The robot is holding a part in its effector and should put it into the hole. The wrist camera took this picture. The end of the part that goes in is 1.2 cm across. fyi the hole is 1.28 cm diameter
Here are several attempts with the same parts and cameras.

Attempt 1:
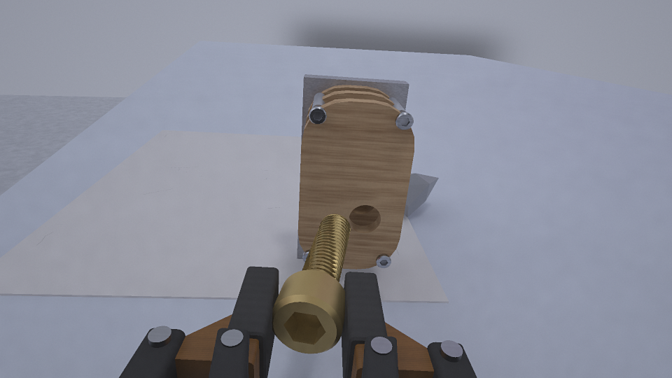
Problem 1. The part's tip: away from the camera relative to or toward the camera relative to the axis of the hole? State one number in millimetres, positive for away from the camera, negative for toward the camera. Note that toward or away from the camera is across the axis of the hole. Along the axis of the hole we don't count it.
-2
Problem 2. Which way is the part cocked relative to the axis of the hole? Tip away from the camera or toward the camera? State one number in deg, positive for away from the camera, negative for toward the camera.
3
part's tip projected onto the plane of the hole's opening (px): [335, 217]

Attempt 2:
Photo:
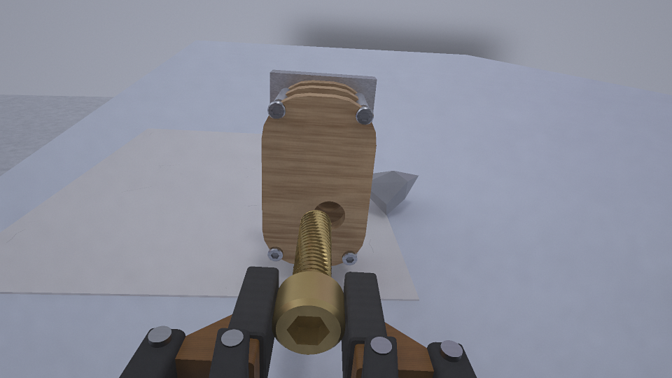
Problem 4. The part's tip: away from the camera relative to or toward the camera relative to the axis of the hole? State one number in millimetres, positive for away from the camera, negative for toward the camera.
0
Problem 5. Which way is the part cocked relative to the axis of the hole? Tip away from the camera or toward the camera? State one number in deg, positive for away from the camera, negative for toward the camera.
0
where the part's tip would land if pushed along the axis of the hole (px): [316, 214]

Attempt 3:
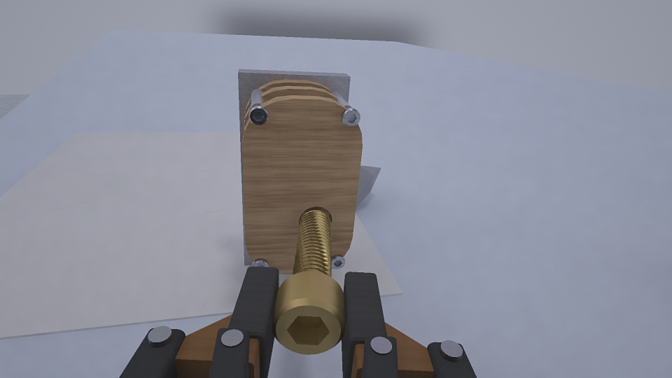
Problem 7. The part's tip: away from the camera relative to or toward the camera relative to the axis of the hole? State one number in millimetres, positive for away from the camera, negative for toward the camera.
0
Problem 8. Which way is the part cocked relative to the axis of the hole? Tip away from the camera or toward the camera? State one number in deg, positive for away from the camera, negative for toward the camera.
4
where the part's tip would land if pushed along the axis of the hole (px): [315, 221]

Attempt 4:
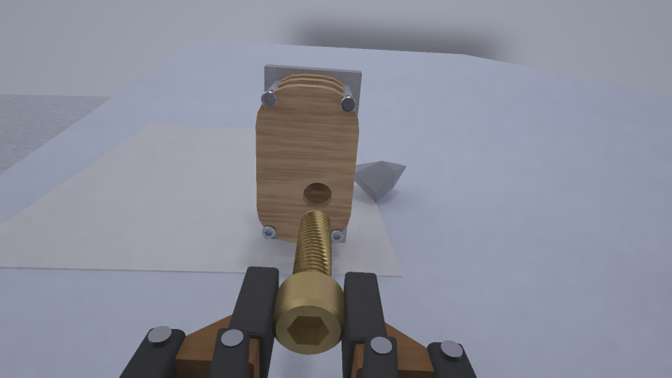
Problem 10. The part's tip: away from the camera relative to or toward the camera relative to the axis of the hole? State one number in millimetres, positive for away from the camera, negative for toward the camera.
0
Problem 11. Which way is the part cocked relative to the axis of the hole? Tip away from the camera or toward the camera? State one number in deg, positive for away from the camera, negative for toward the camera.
0
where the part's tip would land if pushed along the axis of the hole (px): [317, 196]

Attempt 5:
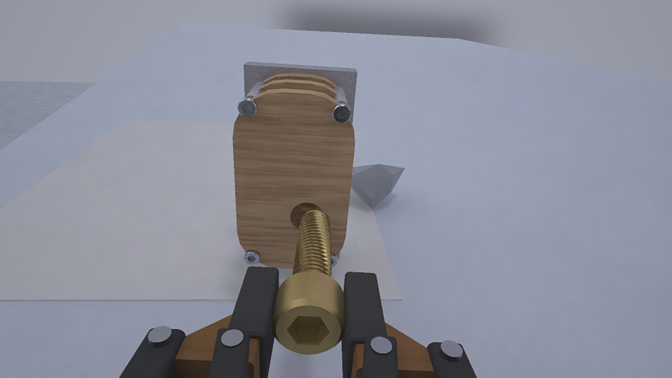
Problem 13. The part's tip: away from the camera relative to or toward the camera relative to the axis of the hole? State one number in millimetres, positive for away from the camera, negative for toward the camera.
2
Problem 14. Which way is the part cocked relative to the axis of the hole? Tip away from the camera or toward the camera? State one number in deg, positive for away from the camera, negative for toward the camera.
2
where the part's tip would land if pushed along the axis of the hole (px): [315, 222]

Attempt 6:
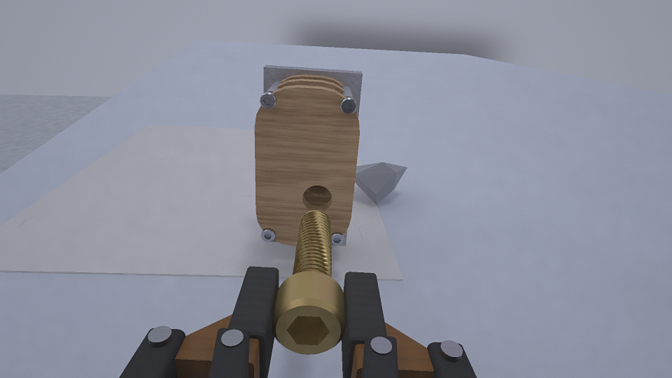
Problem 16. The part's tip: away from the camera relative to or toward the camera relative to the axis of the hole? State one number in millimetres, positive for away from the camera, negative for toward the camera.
0
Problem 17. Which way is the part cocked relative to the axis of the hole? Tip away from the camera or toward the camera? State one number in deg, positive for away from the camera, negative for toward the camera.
0
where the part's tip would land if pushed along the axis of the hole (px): [317, 199]

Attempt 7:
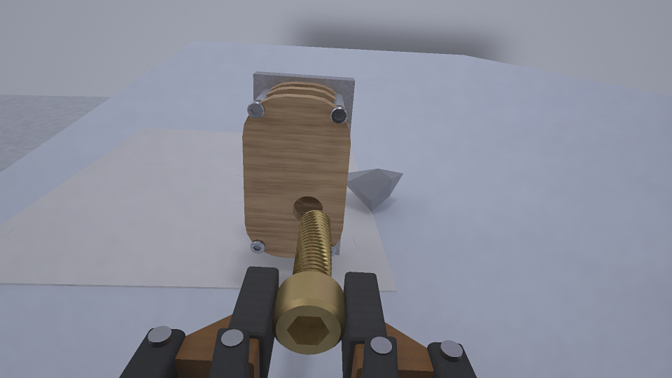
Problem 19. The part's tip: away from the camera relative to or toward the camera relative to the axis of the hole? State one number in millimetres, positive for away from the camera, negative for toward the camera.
-3
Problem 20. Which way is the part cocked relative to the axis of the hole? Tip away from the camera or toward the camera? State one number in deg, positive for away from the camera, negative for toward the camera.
0
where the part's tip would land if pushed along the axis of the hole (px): [316, 205]

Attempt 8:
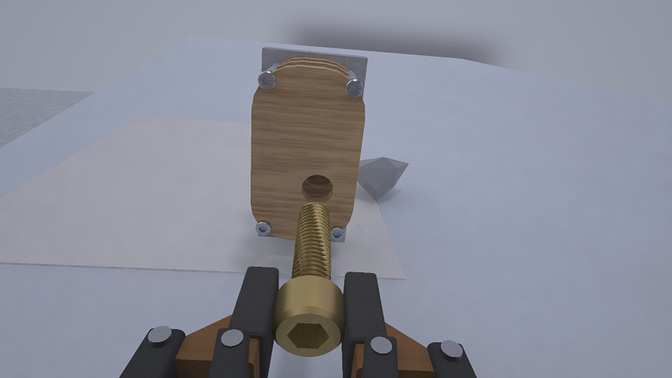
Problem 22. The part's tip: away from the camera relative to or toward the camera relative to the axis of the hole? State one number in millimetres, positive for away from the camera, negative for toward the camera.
5
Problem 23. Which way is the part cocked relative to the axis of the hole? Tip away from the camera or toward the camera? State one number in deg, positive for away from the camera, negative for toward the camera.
-6
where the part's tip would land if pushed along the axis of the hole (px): [315, 200]
